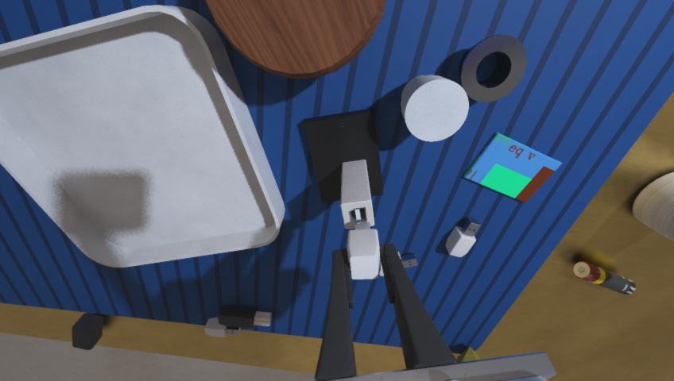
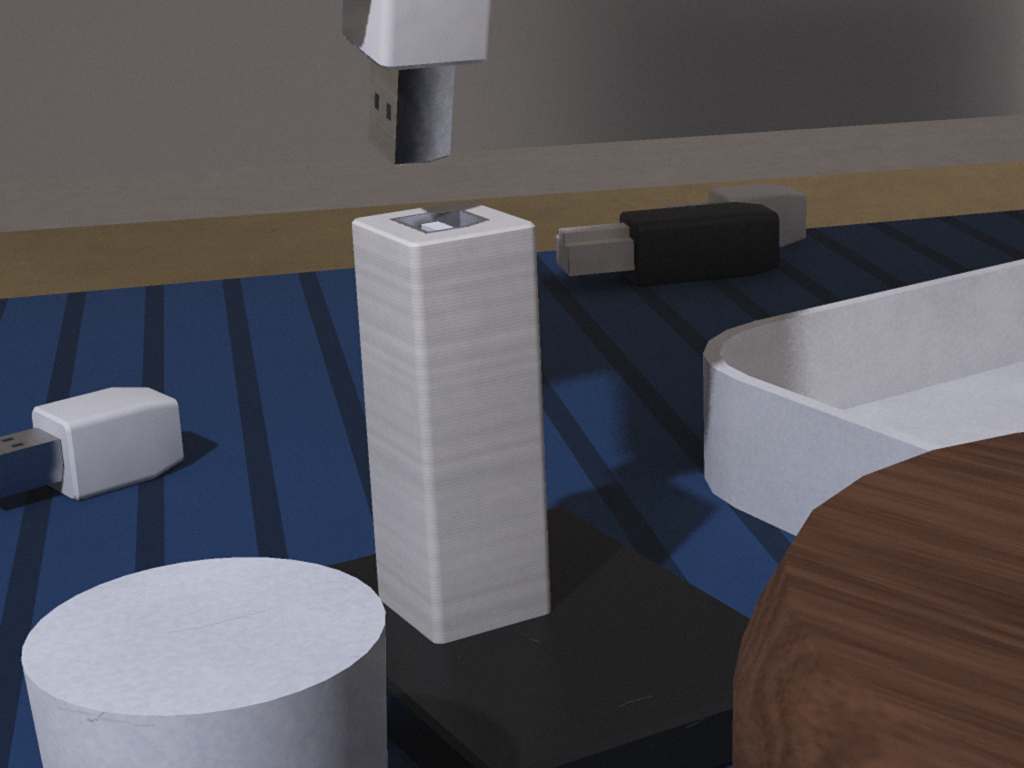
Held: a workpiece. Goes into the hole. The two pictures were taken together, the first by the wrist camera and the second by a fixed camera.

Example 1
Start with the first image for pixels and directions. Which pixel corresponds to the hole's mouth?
[357, 215]

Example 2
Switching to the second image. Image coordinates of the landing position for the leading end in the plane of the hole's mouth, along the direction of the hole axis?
[414, 218]

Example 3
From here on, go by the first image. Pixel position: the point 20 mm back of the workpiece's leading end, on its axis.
[363, 251]

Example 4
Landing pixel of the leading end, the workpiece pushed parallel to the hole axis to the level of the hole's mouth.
[362, 219]

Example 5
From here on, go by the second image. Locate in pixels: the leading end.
[410, 151]

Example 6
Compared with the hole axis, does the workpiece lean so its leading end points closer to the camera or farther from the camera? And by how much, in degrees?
10.7° farther

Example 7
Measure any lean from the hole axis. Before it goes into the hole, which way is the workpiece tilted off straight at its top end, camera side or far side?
Camera side

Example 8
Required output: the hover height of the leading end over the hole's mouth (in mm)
7.9

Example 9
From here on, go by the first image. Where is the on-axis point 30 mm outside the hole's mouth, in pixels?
[360, 257]

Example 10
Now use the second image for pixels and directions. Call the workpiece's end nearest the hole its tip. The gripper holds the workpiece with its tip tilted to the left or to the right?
The tip is tilted to the left.

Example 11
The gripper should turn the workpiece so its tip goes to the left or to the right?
So the tip goes to the right.

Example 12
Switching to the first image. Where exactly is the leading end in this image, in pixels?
[363, 229]

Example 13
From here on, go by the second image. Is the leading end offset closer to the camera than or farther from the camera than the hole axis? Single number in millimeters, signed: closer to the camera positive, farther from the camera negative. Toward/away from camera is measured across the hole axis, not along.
-1.9

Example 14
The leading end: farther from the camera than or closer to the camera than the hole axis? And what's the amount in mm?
1.9 mm farther

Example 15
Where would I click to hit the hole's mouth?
[442, 220]

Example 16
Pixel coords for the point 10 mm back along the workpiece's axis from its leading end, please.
[414, 66]

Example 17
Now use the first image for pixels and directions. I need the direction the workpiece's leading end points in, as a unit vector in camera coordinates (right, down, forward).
[0.06, -0.32, 0.94]

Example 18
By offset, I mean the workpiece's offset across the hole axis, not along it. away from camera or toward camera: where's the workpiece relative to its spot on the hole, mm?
away from camera, 2.9 mm

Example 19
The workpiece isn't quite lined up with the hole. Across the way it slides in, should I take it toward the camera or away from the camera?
toward
